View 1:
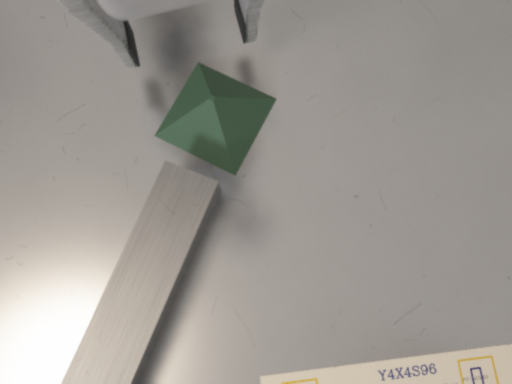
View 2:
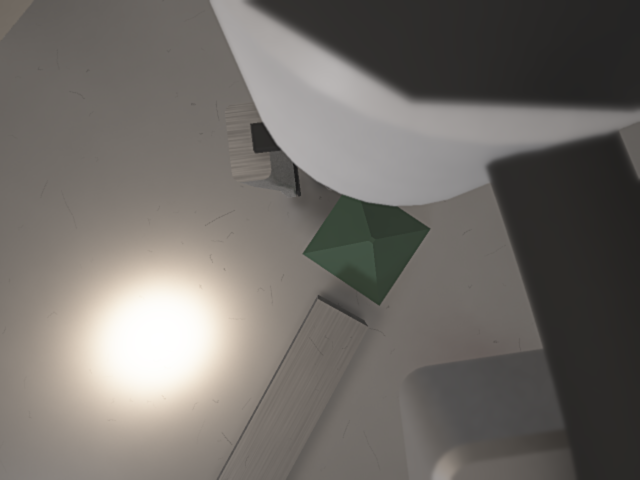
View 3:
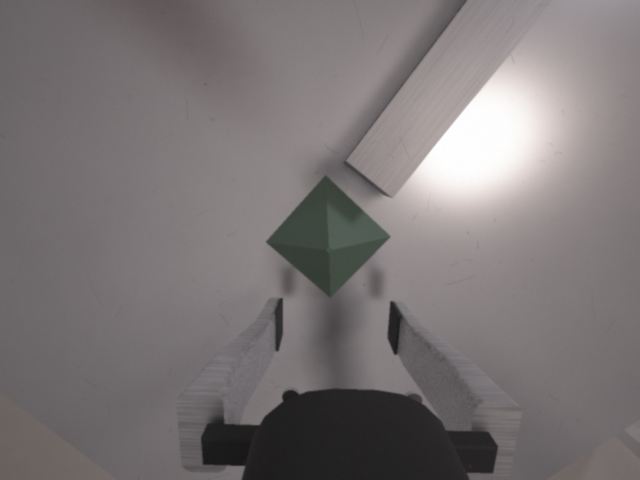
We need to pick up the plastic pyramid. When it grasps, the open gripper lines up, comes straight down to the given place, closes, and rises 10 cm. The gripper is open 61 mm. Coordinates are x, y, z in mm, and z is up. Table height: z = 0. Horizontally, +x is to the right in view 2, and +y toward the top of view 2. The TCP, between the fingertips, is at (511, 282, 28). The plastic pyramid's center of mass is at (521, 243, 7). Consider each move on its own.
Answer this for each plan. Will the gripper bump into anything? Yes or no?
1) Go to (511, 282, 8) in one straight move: No
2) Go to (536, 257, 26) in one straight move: No
